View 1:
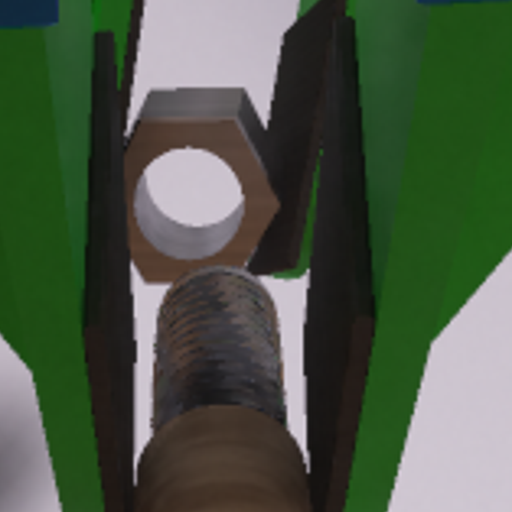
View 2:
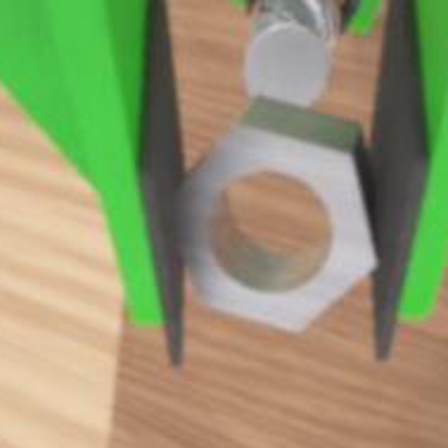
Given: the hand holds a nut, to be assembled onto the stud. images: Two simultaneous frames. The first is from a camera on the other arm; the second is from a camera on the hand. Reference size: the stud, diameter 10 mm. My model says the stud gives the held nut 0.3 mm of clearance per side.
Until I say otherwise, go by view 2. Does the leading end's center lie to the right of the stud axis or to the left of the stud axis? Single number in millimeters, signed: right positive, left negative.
2.2
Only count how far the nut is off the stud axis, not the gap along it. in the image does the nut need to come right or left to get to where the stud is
left
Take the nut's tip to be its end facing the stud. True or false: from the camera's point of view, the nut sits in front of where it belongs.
False
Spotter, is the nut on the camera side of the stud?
No
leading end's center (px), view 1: (188, 205)
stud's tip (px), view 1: (216, 321)
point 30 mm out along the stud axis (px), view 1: (213, 175)
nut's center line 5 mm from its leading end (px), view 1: (193, 186)
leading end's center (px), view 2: (285, 197)
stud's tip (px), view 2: (285, 71)
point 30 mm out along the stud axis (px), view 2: (266, 164)
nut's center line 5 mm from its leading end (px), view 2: (276, 218)
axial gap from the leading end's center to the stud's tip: 29.6 mm
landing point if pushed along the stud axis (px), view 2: (299, 100)
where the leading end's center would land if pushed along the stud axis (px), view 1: (187, 353)
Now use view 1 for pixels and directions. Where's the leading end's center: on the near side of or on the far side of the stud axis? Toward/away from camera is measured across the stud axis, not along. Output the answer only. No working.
far side
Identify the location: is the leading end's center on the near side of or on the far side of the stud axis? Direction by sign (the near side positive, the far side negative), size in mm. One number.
-2.6
